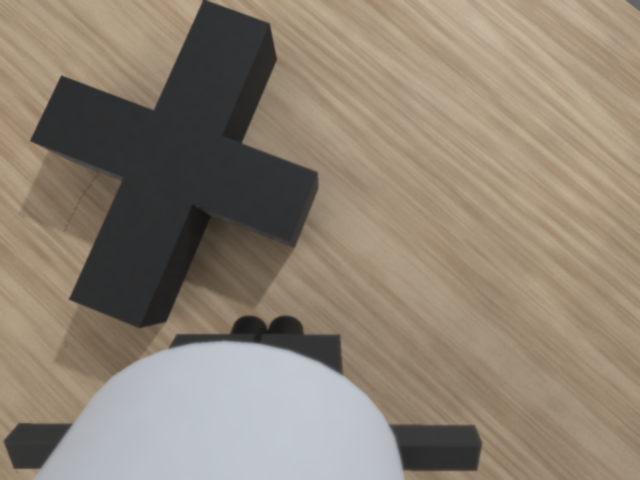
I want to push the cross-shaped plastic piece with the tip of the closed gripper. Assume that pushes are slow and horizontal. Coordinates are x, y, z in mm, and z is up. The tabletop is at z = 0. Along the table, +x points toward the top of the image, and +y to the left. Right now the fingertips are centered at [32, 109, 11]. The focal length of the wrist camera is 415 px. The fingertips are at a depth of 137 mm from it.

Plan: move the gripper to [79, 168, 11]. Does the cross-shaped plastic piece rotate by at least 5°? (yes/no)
yes

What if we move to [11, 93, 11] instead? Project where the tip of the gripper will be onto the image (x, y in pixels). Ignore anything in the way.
[318, 398]

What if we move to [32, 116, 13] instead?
[249, 333]
